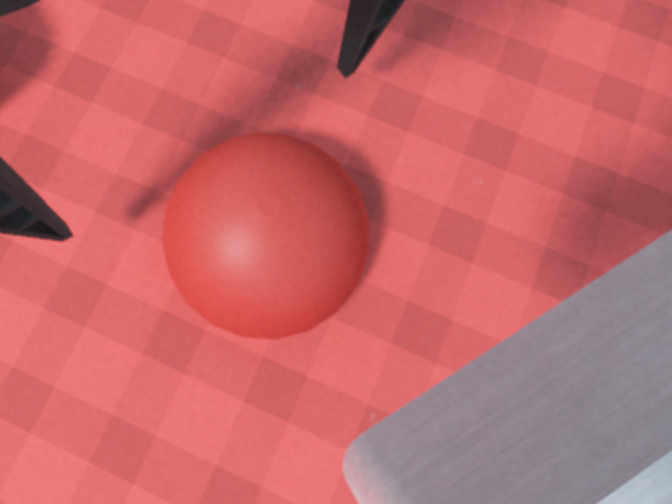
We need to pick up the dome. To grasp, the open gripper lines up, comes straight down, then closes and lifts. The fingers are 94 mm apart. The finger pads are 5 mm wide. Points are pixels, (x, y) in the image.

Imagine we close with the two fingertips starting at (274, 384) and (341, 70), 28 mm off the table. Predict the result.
It slips out as the fingers close.
